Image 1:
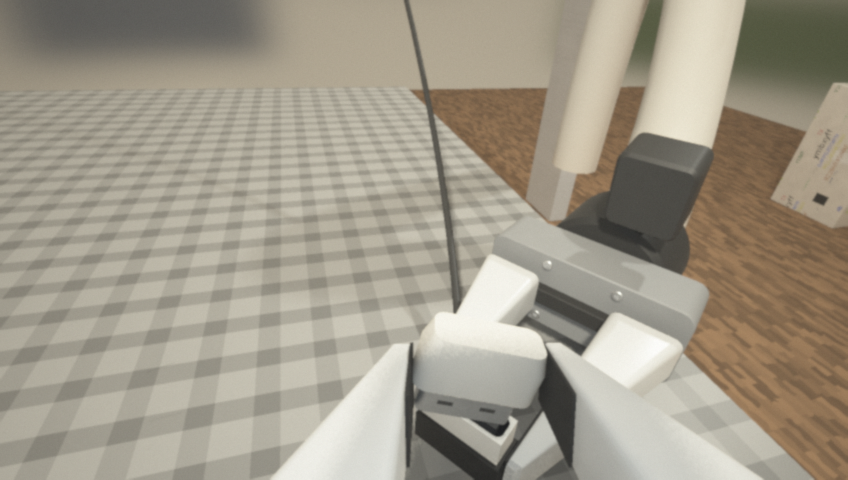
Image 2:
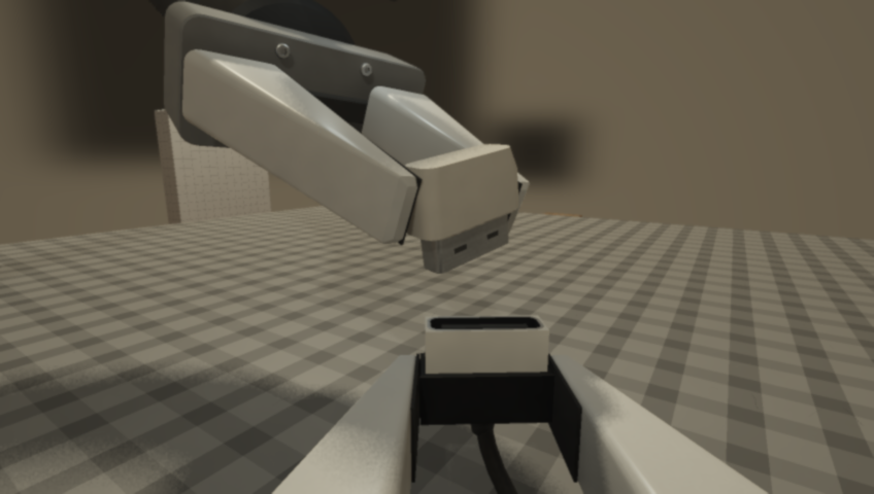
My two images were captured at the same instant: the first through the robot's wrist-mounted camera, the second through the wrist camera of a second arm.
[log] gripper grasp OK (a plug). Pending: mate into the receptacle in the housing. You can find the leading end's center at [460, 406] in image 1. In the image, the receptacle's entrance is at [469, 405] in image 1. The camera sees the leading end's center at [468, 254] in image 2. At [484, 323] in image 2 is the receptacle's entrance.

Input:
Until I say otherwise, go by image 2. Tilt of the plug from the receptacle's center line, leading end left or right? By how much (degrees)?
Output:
Right, 5°
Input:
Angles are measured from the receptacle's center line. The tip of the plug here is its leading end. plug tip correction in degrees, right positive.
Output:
-5
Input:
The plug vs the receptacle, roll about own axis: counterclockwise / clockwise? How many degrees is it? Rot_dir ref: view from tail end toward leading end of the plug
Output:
Counterclockwise, 38°
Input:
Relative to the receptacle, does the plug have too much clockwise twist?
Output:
No.
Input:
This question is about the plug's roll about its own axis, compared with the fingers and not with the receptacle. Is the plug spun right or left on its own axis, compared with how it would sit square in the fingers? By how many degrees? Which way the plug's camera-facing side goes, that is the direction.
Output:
Right, 1°
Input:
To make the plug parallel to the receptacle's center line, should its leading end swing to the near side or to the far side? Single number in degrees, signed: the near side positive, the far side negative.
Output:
11
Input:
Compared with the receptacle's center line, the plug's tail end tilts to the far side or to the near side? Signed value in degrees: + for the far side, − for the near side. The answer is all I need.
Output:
-11
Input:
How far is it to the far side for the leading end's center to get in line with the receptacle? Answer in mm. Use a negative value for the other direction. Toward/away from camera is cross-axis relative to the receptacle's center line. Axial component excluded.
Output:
-11.5
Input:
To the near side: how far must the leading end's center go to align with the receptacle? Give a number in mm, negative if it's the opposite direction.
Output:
11.5
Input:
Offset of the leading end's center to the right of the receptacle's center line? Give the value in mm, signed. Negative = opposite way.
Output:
-4.6
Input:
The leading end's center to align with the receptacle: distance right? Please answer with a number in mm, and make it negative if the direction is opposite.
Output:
4.6
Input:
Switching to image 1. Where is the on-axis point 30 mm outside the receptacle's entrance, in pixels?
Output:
[479, 340]
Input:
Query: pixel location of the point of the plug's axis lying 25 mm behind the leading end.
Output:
[488, 340]
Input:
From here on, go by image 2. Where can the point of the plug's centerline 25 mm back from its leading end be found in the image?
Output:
[460, 163]
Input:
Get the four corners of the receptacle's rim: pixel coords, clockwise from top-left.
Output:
[429, 317], [534, 316], [543, 328], [430, 329]
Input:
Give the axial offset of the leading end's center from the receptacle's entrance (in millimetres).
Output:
15.2 mm
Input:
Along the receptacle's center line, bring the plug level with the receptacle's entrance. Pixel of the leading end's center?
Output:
[467, 307]
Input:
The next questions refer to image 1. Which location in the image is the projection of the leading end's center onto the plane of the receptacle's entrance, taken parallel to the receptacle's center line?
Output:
[455, 437]
